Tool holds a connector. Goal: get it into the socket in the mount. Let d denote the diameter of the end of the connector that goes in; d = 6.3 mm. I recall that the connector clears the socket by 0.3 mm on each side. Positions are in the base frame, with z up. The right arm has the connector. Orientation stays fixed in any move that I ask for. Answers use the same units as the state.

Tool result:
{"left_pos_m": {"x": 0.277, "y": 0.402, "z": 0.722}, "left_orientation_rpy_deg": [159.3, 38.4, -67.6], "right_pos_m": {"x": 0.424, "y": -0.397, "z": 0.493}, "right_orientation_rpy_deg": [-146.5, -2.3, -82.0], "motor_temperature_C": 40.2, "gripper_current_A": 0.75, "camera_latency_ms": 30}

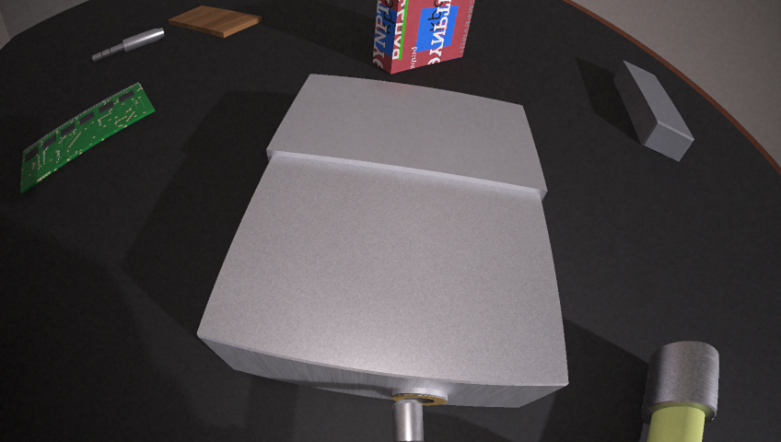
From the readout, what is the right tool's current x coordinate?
0.424
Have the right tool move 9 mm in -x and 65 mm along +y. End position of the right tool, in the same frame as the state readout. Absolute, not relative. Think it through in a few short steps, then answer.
Now at {"x": 0.424, "y": -0.397, "z": 0.493}
Move by {"x": -0.009, "y": 0.065, "z": 0.000}
x: 0.424 - 0.009 = 0.415
y: -0.397 + 0.065 = -0.332
z: 0.493 + 0.000 = 0.493
=> {"x": 0.415, "y": -0.332, "z": 0.493}
